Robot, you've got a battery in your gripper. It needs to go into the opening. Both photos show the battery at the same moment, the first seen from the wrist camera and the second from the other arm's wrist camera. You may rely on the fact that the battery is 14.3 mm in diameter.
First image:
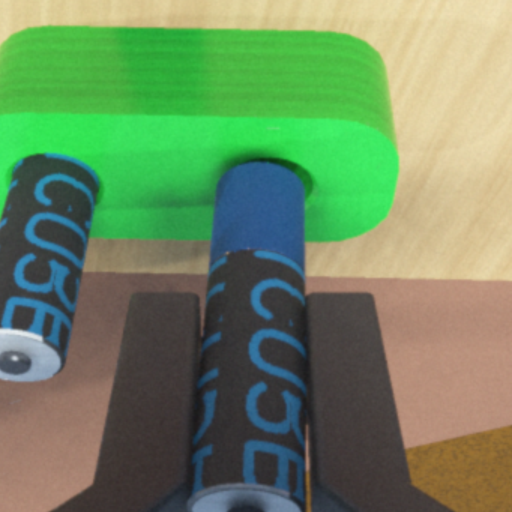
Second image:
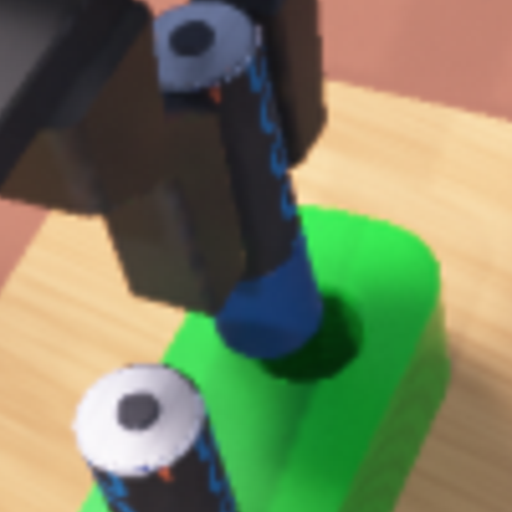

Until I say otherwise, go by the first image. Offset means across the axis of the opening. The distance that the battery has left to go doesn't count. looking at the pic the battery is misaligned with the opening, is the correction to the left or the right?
to the right

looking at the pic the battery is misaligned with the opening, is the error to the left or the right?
to the left

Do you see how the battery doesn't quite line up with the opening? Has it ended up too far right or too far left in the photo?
It's ended up too far left.

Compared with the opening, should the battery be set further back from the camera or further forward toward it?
Further back

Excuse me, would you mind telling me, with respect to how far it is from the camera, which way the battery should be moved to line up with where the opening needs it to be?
Farther from the camera
